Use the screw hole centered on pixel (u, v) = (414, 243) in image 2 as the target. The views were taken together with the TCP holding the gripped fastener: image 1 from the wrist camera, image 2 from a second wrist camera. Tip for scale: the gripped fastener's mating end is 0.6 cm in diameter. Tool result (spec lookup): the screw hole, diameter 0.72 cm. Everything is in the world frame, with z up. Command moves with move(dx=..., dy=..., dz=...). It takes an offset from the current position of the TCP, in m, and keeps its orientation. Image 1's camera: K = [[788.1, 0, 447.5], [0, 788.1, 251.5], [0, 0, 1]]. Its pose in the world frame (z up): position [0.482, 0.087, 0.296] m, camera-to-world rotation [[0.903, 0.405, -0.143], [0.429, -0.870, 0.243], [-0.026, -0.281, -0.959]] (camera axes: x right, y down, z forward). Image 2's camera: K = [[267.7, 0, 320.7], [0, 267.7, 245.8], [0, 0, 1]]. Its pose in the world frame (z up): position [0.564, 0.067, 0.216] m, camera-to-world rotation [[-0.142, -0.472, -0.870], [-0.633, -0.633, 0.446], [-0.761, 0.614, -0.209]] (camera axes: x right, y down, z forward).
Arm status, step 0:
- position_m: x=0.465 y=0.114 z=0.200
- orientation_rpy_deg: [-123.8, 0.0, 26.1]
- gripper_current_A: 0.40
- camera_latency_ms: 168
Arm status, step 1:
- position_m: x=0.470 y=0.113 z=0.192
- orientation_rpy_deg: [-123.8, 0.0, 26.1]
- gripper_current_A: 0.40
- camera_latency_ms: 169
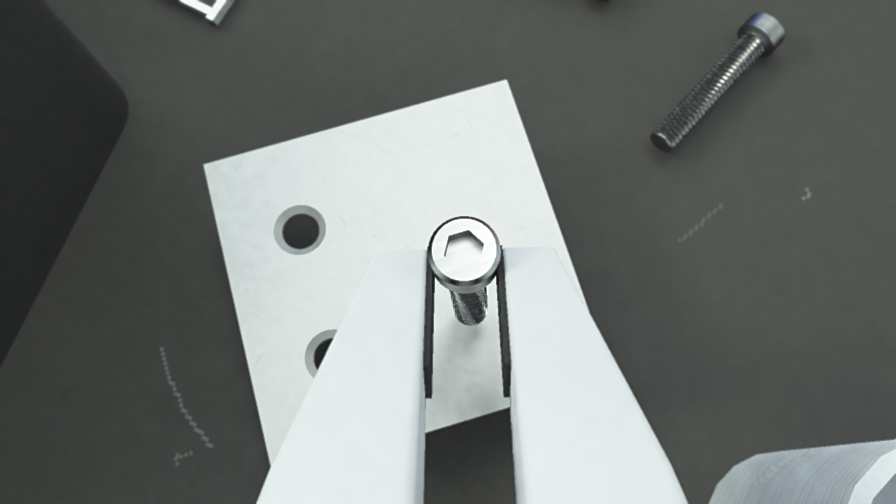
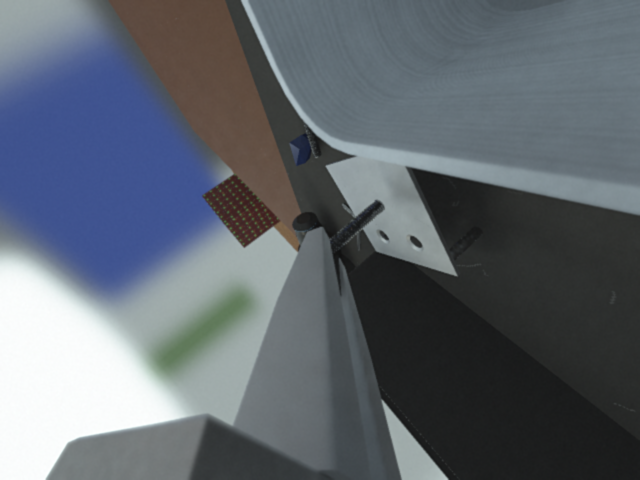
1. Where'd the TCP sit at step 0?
x=0.465 y=0.114 z=0.200
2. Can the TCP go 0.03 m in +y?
move(dx=0.000, dy=0.030, dz=0.000)
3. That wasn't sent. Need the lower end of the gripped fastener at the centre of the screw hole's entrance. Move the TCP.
move(dx=-0.019, dy=-0.017, dz=-0.006)
